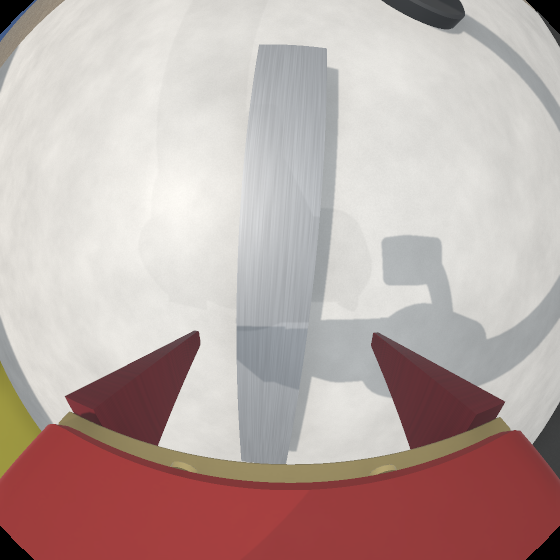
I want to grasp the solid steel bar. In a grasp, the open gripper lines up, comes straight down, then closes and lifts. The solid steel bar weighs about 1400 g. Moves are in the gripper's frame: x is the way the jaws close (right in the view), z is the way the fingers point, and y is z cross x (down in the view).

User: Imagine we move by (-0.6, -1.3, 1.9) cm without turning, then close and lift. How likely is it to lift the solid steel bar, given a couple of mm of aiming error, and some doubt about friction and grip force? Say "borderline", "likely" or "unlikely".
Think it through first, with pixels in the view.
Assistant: Open fingertips: (199, 298) and (353, 300)
Their height above the table: 0.9 cm
Way in: clear.
The fingers overlap it by 0.9 cm from their tips.
Width at the pads: 3.6 cm
Once gripped, the pads press on it about 5° from head-on.
Weight: about 1400 g
Center of mass: (274, 299), 0.0 cm horizontally from the middle of where it's gripped
The pads can hold that.
Answer: likely

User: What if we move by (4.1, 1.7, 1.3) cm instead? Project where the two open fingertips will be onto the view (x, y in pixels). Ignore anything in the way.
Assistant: (286, 357) and (421, 349)
